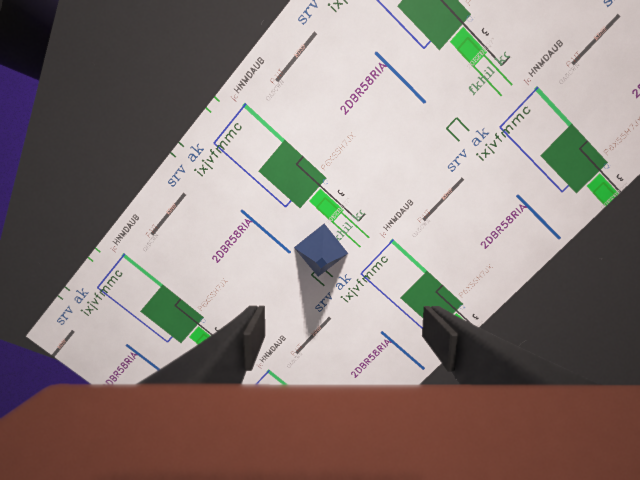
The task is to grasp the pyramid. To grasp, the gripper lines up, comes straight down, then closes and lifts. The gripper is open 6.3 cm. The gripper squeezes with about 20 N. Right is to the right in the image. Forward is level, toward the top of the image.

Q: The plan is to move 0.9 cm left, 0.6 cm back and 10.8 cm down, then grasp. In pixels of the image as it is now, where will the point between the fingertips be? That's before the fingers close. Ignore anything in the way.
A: (320, 267)

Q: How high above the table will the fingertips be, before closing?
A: 6.2 cm

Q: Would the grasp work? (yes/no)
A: no

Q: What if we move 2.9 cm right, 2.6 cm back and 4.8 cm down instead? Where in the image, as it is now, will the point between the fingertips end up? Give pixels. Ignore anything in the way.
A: (385, 325)

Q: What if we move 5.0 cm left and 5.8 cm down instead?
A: (253, 278)

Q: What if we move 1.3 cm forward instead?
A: (344, 288)

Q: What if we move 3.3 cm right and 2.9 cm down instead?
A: (403, 295)

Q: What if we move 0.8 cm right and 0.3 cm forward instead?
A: (364, 314)

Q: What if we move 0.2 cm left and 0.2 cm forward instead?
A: (339, 317)

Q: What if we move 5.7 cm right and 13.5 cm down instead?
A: (394, 253)
